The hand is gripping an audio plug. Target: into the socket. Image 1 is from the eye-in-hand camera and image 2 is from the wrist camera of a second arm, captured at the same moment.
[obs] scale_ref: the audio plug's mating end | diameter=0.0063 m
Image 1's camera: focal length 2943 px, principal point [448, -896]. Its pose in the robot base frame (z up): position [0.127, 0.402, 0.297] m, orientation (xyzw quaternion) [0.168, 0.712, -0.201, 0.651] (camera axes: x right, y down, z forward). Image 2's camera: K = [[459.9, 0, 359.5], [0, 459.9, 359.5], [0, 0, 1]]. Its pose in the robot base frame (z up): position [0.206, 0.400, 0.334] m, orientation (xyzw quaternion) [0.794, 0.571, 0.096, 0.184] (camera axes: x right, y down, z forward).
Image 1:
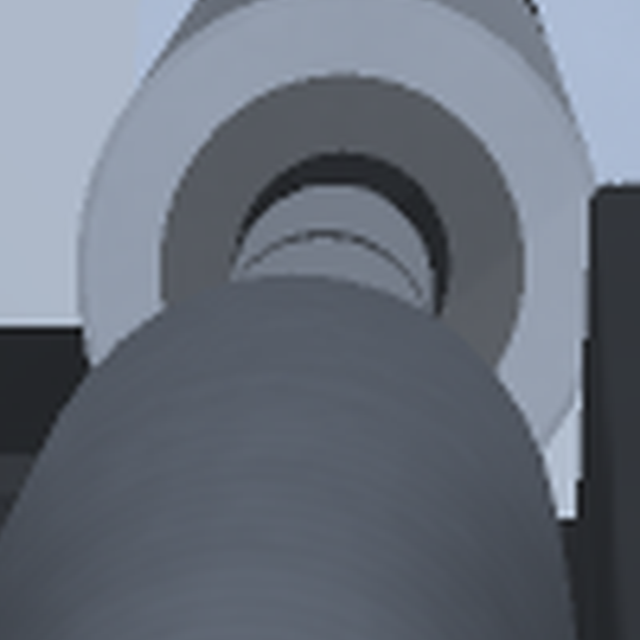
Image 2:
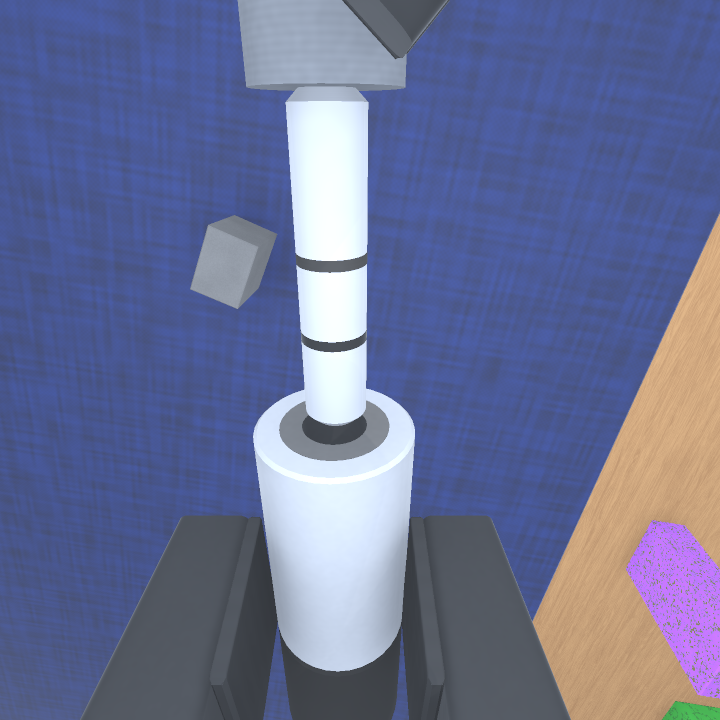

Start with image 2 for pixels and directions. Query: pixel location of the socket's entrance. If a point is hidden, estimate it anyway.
[334, 424]
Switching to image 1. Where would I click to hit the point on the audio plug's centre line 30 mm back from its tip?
[290, 559]
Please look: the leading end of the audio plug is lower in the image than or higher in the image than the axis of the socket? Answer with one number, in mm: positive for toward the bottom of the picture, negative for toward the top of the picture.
0.2
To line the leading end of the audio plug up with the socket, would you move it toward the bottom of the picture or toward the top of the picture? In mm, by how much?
up, 0.2 mm
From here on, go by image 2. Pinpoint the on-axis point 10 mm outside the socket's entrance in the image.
[331, 342]
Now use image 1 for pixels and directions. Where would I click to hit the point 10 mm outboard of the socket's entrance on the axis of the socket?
[334, 332]
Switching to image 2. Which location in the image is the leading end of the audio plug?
[336, 413]
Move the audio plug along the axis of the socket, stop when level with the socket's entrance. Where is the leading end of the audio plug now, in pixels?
[336, 426]
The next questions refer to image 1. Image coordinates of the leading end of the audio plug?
[333, 283]
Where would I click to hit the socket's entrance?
[342, 265]
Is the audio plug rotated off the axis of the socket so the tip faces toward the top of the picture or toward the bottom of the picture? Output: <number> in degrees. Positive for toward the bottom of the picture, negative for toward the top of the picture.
0
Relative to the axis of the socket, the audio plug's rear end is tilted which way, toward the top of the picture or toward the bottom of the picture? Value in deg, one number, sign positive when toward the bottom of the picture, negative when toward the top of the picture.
0
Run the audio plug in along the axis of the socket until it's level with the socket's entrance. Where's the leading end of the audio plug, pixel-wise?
[334, 272]
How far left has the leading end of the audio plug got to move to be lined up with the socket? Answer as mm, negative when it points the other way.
-0.2
